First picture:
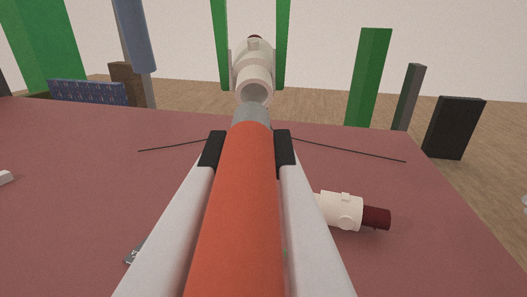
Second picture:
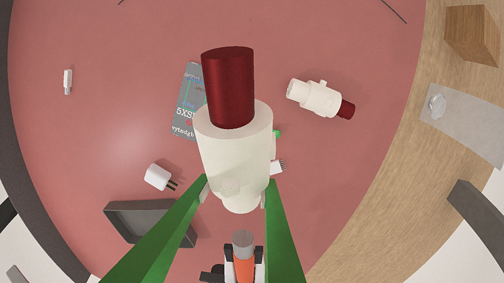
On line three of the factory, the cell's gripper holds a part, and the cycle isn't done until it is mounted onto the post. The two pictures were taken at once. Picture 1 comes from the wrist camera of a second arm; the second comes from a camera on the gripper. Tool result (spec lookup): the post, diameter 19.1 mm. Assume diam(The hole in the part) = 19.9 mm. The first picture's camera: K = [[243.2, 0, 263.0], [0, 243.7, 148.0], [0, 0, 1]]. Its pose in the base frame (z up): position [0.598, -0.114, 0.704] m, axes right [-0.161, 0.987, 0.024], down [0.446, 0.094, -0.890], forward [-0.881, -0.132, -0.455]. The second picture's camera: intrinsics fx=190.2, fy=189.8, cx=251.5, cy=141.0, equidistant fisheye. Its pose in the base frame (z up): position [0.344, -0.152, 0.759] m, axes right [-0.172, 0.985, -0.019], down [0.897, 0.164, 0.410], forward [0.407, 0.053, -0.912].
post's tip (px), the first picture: [251, 118]
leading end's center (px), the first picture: [254, 96]
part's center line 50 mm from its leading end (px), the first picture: [254, 66]
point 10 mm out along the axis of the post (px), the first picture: [252, 111]
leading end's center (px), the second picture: [241, 197]
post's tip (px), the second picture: [242, 238]
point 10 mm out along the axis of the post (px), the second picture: [242, 231]
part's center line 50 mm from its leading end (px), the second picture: [234, 141]
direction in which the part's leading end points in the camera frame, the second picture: [0.02, 0.78, 0.63]
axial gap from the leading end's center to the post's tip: 46.8 mm
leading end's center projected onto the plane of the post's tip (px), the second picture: [242, 234]
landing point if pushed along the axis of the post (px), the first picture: [251, 125]
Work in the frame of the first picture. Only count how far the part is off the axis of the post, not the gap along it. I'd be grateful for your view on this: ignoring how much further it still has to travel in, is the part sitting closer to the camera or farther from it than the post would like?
farther
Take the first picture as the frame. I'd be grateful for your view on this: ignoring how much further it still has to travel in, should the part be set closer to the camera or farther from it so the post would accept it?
closer
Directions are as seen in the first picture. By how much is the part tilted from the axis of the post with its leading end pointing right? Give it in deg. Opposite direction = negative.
2
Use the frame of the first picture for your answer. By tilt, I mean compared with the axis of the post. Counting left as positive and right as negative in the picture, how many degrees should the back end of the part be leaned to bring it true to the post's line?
-2°
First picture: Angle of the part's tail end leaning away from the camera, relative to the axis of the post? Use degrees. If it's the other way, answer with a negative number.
-10
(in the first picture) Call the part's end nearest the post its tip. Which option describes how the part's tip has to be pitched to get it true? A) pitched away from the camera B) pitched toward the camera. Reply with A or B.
B
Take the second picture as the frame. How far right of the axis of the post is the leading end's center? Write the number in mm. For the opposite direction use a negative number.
0.3
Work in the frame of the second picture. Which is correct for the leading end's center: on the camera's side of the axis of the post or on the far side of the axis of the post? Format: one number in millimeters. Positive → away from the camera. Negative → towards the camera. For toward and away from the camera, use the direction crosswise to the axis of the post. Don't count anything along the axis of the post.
4.3
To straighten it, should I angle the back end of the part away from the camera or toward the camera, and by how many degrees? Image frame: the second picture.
Away from the camera, 10 degrees
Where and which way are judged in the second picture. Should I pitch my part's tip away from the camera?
No.
